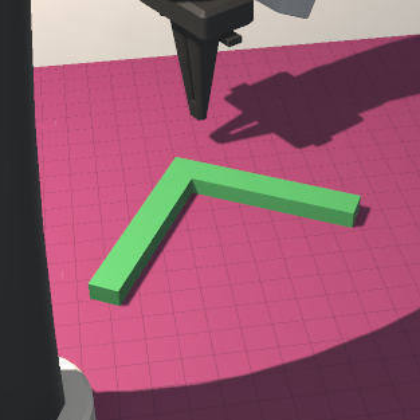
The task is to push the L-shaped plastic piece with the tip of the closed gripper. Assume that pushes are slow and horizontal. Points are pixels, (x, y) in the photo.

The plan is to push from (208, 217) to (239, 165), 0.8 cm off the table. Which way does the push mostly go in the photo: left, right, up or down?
up

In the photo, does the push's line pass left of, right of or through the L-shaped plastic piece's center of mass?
Through it

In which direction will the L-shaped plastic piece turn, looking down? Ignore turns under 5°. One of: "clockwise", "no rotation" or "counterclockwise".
no rotation
